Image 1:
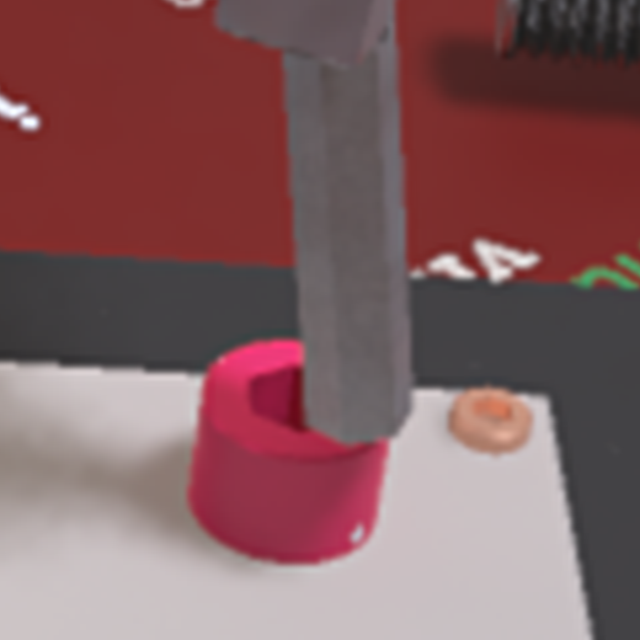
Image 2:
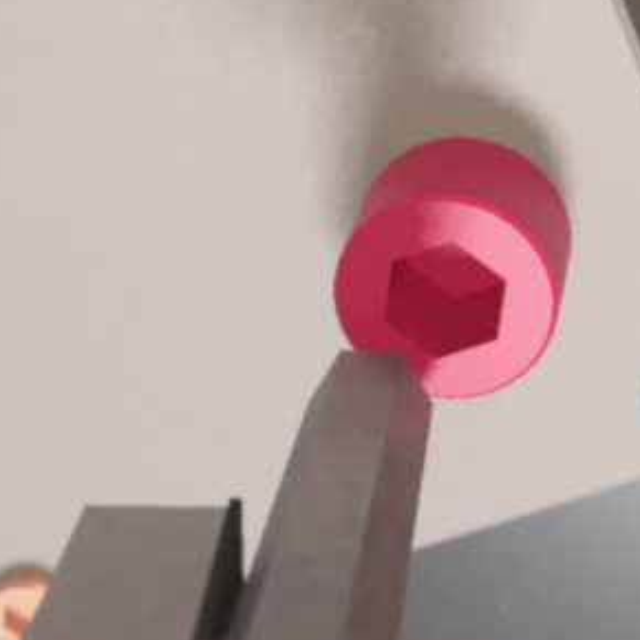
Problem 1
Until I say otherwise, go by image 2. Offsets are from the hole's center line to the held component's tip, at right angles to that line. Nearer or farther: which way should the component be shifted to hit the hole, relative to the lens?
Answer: Nearer
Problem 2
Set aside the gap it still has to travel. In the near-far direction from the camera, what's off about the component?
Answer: It's too far from the camera.
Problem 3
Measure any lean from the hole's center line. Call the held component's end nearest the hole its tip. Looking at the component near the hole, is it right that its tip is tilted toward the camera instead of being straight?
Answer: No
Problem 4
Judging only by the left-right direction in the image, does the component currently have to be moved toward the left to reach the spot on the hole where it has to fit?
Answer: No
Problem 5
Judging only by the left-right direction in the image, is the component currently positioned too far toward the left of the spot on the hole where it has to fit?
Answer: Yes
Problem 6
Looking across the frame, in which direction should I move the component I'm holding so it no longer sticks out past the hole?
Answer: To the right.
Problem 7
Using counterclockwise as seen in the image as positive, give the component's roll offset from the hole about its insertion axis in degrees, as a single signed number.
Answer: -23
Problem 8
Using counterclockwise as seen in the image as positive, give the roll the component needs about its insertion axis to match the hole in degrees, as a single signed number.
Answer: 23
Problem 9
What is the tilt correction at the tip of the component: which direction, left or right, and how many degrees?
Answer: Right, 2°
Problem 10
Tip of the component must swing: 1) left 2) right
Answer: 2
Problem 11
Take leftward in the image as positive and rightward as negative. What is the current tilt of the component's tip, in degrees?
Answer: 2°
